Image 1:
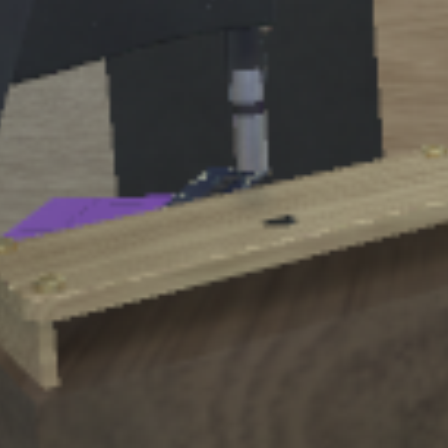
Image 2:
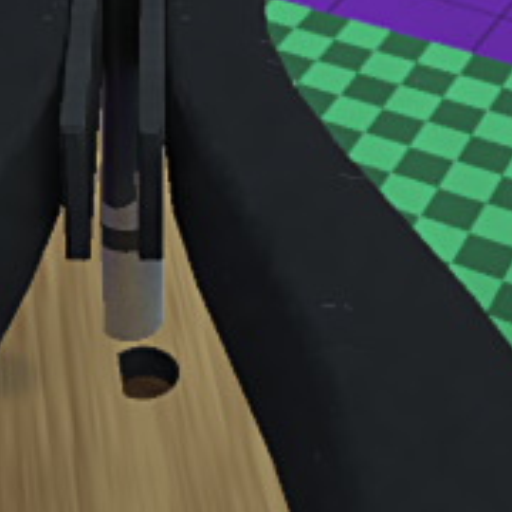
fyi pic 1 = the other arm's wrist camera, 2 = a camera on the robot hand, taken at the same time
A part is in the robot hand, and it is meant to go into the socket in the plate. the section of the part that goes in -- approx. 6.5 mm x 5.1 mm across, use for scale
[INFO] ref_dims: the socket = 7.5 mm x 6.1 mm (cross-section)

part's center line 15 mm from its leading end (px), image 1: (247,95)
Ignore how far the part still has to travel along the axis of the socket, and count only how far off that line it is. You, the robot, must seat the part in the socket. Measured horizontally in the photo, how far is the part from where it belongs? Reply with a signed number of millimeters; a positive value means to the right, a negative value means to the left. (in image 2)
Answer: -1.3 mm
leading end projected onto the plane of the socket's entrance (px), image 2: (131,403)
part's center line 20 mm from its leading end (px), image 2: (126,157)
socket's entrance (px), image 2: (143,372)
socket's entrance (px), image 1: (279,221)
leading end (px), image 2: (129,319)
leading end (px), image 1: (253,167)
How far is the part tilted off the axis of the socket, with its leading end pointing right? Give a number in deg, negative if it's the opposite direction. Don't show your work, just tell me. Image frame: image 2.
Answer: 0
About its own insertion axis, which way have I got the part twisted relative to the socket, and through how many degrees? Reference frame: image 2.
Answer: Clockwise, through 21 degrees.
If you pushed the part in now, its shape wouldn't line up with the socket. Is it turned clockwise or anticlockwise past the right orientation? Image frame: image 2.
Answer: It's turned clockwise past it.
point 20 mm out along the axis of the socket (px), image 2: (140,225)
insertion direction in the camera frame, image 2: [0.00, 0.84, 0.54]
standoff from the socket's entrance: 11.7 mm
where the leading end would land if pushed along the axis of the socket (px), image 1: (257,223)
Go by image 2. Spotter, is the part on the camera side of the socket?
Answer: Yes
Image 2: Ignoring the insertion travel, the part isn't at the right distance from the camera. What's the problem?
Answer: It's too close to the camera.
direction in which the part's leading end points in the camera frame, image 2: [0.00, 0.84, 0.54]
